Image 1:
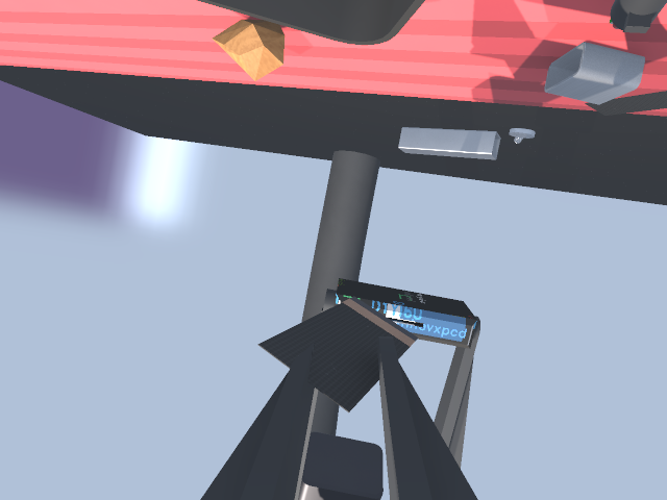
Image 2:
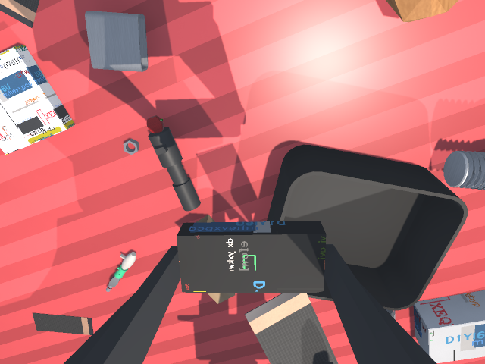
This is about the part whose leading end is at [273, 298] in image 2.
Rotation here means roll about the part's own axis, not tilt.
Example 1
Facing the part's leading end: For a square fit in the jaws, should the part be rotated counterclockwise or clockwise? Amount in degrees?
Clockwise, 29 degrees

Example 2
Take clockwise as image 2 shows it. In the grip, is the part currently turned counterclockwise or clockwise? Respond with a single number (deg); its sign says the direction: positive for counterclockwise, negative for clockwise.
29

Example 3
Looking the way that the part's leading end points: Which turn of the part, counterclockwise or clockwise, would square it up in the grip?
Counterclockwise

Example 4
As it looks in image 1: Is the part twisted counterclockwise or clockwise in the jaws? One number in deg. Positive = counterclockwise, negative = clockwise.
-29

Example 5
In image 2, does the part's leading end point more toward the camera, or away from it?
Toward
